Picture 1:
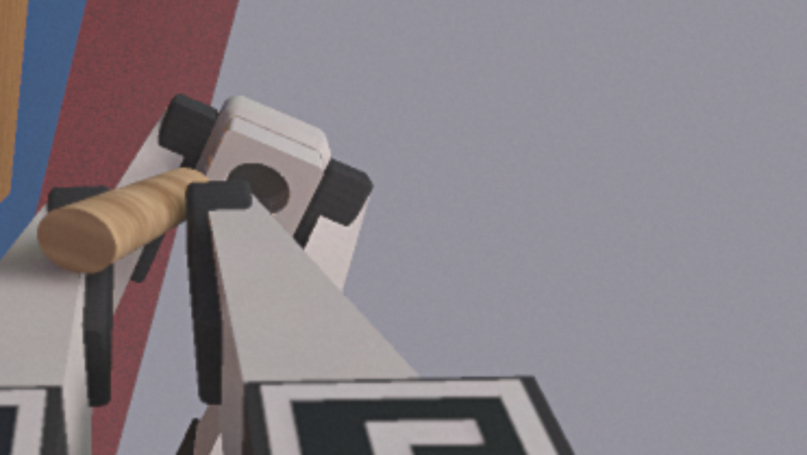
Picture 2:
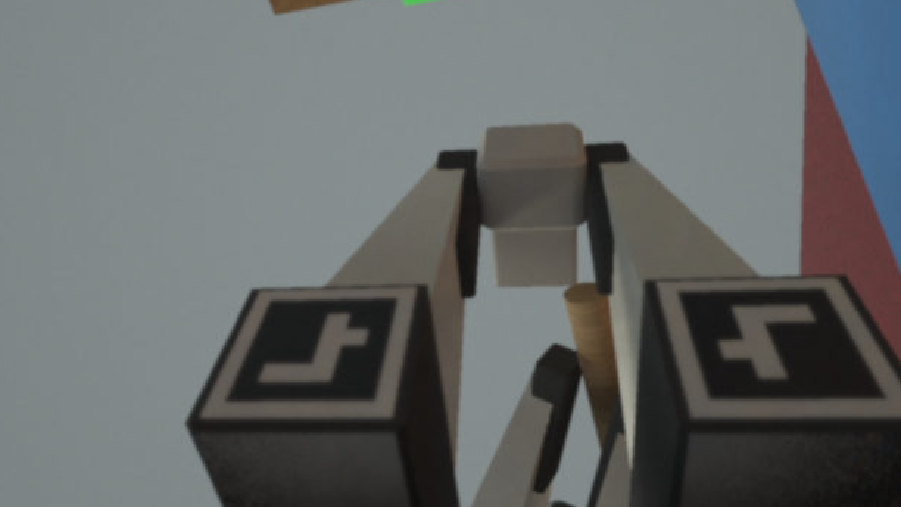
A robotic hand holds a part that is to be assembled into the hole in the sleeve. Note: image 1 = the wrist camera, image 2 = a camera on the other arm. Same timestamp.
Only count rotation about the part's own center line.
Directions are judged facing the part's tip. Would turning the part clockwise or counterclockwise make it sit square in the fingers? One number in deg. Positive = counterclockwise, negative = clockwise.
-19.9

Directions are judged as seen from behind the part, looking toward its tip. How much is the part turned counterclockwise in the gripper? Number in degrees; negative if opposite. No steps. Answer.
-19.9

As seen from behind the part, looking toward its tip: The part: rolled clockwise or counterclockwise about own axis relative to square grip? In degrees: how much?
19.9° clockwise

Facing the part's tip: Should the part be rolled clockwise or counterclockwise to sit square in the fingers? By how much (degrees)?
19.9° clockwise

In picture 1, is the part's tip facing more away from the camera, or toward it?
away
